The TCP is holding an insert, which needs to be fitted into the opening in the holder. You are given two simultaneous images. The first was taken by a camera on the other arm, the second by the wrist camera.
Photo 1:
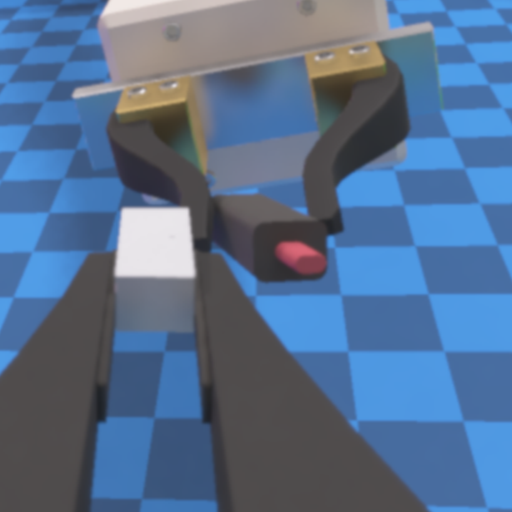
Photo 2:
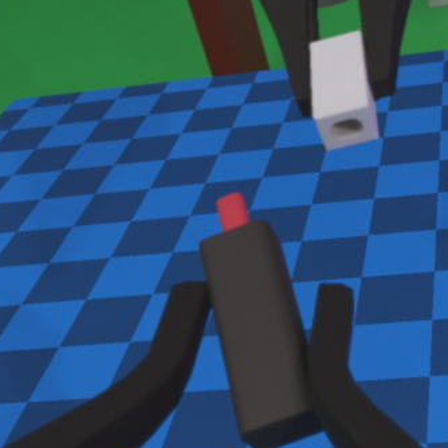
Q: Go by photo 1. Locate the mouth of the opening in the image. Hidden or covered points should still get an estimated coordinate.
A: (155, 231)
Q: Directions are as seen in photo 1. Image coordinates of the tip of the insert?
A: (310, 264)
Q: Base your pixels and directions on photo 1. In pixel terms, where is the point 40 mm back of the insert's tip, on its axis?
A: (246, 223)
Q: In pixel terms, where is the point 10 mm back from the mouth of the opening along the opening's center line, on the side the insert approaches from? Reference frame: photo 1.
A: (155, 208)
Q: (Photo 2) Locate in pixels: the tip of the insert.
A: (230, 200)
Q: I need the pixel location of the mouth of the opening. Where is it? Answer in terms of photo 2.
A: (346, 129)
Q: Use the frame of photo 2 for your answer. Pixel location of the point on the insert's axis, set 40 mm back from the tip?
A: (276, 389)
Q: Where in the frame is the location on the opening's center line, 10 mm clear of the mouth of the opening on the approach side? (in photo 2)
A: (349, 165)
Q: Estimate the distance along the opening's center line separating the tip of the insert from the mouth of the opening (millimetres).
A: 2.9 mm
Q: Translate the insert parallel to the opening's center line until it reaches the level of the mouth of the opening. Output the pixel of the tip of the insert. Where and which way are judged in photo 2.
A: (230, 189)
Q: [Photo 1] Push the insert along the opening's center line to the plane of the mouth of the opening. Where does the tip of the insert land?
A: (313, 272)
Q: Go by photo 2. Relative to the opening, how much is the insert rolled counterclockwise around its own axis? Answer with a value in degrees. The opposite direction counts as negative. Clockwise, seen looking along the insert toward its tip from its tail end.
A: 0
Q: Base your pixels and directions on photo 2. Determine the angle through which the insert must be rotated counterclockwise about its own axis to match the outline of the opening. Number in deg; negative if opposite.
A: 0
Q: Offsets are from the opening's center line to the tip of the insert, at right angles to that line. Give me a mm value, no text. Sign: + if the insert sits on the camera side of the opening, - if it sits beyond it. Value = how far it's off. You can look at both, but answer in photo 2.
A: -14.6
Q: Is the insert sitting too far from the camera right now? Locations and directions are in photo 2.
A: Yes
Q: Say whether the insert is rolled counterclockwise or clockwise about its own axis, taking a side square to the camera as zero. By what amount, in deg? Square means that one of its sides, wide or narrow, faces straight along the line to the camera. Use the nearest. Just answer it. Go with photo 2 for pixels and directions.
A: counterclockwise, 14 degrees
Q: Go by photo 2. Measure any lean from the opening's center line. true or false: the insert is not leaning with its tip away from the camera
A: true
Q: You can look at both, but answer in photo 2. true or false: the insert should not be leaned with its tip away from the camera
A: false
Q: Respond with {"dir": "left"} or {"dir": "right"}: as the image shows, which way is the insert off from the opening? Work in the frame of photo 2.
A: {"dir": "left"}
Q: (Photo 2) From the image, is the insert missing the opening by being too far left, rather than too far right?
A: Yes
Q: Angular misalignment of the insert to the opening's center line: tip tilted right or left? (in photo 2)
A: left
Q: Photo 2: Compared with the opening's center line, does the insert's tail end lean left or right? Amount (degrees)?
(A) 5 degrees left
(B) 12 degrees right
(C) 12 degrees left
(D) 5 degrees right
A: B
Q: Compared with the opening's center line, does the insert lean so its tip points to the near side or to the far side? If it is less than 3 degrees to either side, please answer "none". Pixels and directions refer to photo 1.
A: near side
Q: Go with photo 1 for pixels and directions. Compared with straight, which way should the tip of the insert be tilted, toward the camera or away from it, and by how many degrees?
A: Away from the camera, 11°
